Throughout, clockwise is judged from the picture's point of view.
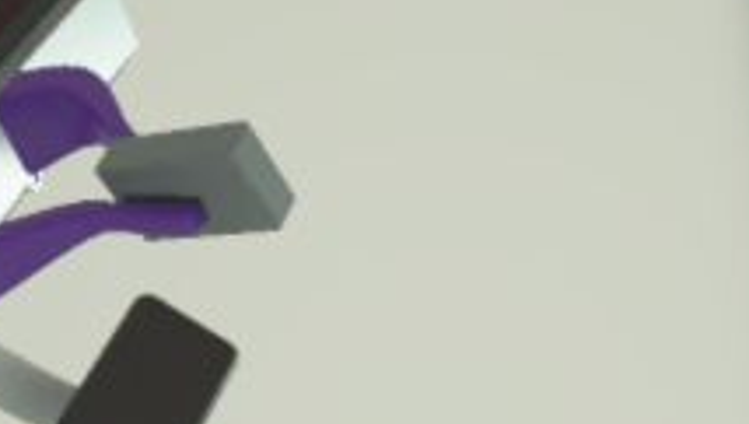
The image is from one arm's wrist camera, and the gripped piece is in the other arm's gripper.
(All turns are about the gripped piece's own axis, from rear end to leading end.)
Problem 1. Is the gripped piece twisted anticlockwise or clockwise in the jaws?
Anticlockwise

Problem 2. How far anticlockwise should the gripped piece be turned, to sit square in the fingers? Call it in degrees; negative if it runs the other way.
-5
